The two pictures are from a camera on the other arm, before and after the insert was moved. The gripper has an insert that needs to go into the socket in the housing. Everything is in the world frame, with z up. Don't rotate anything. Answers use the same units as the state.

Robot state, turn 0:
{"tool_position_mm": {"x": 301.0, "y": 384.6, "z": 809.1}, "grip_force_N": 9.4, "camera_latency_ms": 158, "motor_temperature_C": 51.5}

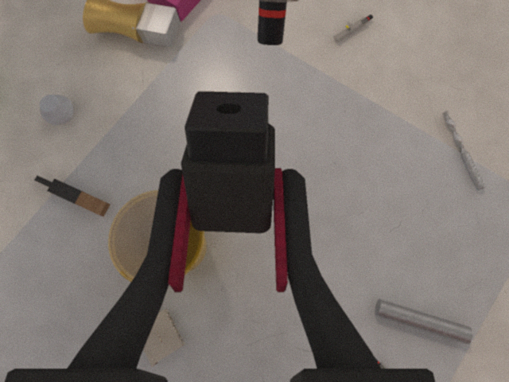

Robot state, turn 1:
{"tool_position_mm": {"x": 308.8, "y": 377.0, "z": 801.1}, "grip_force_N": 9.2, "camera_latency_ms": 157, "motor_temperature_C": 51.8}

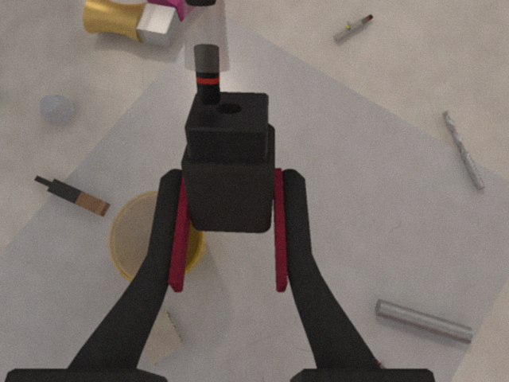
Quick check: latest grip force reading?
9.2 N

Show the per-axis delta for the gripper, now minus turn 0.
{"x": 7.8, "y": -7.6, "z": -8.0}
